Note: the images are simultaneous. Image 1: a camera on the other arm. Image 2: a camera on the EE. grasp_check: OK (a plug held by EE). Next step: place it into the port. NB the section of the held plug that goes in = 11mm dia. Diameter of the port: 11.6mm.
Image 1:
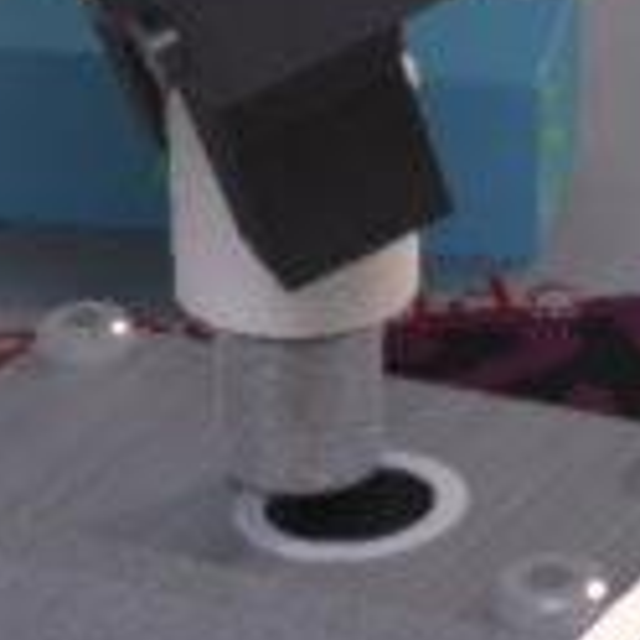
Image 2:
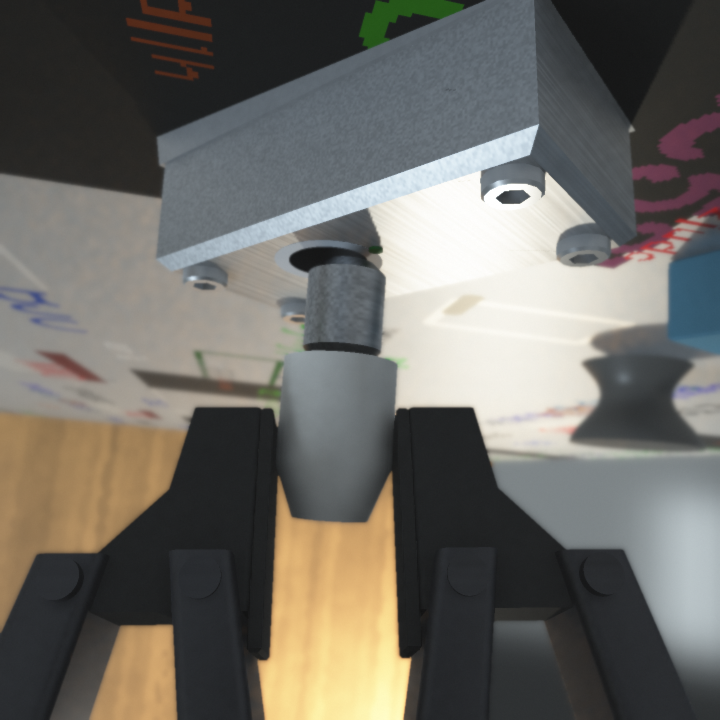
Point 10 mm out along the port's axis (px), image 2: (326, 327)
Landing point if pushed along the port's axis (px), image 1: (303, 494)
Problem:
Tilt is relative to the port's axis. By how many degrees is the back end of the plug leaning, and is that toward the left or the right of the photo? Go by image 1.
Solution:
4°, toward the right.
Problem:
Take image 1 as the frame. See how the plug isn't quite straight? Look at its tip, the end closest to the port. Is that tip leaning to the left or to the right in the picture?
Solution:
Left
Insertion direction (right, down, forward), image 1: [0.10, 0.90, 0.42]
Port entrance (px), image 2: (328, 261)
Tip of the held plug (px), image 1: (301, 476)
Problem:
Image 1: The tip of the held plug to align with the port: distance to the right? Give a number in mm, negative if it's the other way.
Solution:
3.1
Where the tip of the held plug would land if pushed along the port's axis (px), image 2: (348, 256)
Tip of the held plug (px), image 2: (348, 265)
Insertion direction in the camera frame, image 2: [0.03, -0.97, 0.23]
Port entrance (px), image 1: (350, 504)
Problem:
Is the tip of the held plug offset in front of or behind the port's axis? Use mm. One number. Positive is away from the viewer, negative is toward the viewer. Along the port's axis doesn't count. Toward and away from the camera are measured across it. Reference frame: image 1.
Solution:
2.1
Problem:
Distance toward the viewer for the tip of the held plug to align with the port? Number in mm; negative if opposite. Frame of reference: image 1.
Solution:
2.1
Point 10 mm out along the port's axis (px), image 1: (337, 367)
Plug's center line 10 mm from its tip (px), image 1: (298, 340)
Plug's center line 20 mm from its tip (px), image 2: (337, 404)
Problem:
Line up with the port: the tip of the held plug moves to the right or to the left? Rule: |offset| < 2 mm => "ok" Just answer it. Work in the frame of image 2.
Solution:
Left
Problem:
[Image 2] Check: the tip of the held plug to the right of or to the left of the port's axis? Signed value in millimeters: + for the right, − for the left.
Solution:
2.8
